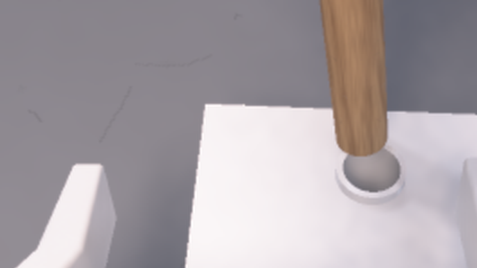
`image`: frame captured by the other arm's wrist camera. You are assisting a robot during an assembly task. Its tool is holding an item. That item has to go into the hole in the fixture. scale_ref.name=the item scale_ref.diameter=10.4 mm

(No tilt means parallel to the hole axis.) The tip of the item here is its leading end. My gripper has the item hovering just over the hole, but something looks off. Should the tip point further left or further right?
Further left.
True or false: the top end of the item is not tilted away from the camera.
False
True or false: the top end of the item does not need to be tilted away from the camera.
True
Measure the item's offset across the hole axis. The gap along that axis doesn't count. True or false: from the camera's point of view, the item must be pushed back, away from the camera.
False
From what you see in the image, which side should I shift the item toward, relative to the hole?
The right
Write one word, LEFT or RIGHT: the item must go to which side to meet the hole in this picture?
RIGHT
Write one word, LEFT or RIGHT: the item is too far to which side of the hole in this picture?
LEFT
